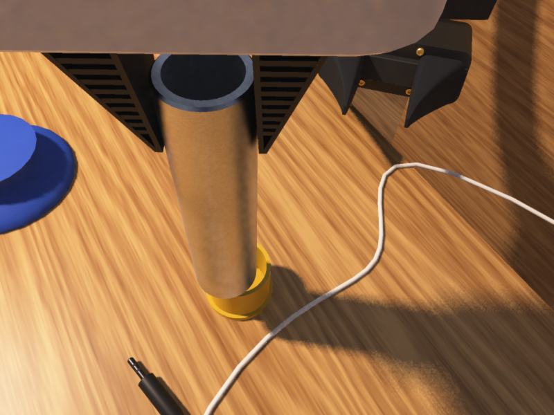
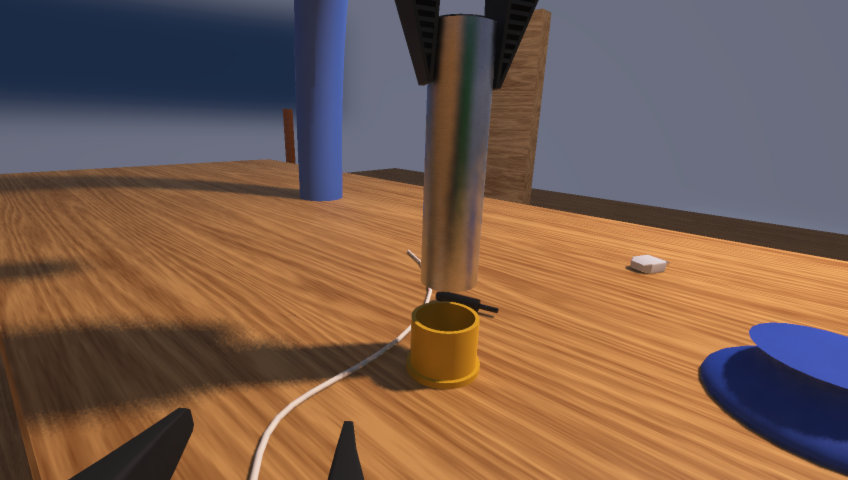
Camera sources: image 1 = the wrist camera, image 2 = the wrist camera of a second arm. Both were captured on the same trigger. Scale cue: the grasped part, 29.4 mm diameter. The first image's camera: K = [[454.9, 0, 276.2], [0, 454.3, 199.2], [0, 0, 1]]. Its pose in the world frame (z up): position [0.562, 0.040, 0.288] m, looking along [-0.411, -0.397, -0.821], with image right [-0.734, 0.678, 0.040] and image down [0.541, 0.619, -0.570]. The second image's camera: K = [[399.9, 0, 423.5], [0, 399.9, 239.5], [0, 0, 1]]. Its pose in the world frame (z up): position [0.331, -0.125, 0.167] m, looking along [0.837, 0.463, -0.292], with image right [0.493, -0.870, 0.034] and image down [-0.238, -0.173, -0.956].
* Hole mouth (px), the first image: (238, 265)
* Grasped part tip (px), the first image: (226, 270)
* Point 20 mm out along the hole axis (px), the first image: (236, 247)
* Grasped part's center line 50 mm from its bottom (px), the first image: (219, 214)
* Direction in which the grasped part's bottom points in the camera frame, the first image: [-0.04, 0.57, 0.82]
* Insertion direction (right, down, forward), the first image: [-0.04, 0.57, 0.82]
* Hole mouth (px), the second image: (445, 316)
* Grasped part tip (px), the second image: (448, 280)
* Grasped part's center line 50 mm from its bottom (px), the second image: (454, 185)
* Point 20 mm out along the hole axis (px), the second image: (447, 279)
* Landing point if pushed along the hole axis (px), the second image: (447, 306)
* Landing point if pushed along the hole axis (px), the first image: (227, 283)
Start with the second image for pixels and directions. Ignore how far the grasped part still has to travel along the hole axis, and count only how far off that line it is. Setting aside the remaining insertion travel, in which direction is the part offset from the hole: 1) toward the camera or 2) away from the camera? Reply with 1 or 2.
2
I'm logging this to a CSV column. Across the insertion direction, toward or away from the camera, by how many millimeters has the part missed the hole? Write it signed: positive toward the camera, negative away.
-11.1
